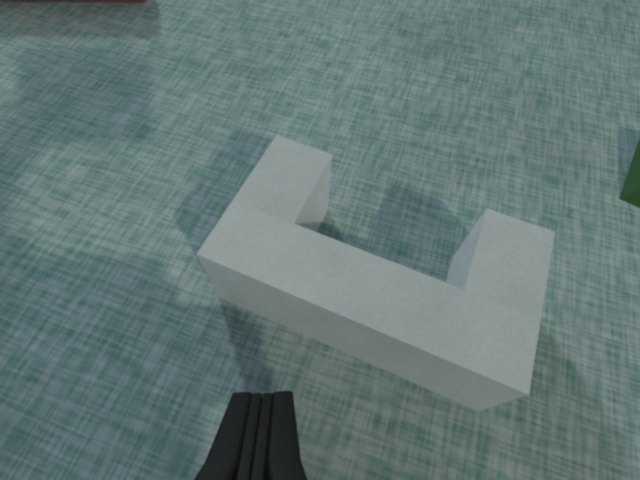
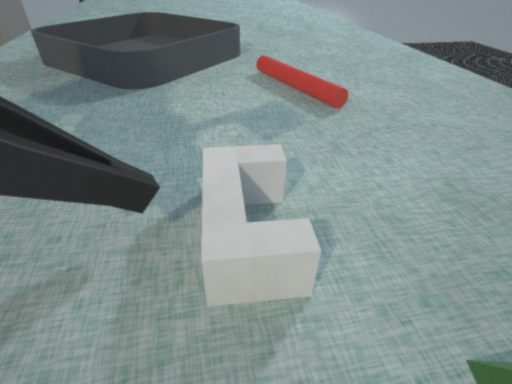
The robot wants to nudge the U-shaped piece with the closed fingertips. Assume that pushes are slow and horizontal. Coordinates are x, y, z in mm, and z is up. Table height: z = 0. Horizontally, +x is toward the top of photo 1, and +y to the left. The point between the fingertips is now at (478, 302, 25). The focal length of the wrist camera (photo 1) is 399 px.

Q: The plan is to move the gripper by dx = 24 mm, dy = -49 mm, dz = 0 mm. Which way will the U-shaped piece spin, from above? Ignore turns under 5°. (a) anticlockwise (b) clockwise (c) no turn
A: a

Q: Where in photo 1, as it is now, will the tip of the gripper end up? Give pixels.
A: (454, 323)

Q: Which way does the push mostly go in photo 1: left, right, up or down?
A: right

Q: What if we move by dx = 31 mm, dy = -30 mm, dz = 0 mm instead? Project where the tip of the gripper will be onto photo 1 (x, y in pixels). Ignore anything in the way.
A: (382, 299)
